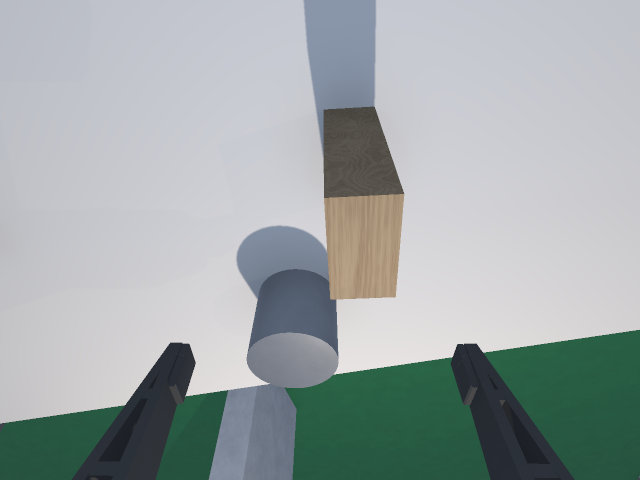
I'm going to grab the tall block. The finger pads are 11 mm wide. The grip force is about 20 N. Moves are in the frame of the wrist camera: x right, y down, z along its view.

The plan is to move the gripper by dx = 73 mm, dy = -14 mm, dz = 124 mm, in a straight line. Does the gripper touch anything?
No.
